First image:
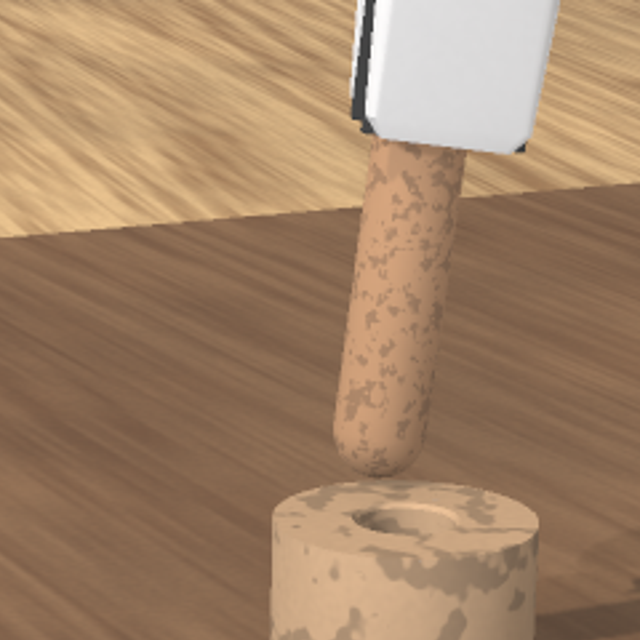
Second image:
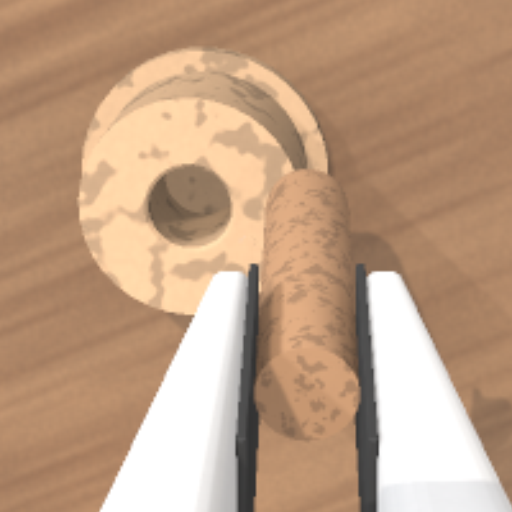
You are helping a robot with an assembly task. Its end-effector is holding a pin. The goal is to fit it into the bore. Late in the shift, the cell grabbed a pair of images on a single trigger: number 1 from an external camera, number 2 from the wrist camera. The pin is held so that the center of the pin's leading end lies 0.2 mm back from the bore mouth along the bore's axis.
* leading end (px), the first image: [373, 475]
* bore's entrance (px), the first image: [406, 518]
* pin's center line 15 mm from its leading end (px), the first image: [398, 293]
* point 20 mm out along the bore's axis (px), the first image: [414, 265]
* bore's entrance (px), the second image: [189, 208]
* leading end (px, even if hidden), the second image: [307, 195]
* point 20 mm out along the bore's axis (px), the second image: [162, 272]
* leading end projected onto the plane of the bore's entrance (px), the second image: [307, 194]
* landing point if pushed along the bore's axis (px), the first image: [373, 478]
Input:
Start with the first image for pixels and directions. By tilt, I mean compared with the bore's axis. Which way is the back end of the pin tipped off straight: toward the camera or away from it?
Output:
The back end is tipped away from the camera.
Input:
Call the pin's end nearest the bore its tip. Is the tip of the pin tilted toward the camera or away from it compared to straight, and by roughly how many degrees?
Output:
Toward the camera, 3.4°
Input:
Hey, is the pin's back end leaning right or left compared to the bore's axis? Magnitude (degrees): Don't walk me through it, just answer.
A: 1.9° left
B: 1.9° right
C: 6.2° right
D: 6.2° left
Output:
C
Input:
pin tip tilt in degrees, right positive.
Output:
-6.2
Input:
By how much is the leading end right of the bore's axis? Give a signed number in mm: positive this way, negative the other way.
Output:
-2.7
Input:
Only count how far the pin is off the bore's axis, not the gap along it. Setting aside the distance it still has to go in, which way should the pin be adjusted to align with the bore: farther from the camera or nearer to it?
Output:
Nearer
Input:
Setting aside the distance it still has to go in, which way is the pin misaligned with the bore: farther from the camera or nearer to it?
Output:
Farther
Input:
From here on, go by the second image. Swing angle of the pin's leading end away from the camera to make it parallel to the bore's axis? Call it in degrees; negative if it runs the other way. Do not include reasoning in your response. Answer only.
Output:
5.5
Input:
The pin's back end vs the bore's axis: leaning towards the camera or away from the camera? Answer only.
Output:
away
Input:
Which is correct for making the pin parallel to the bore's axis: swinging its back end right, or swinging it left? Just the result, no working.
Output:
left
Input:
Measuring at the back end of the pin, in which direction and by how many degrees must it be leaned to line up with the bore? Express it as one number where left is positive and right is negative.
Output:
+4.4°
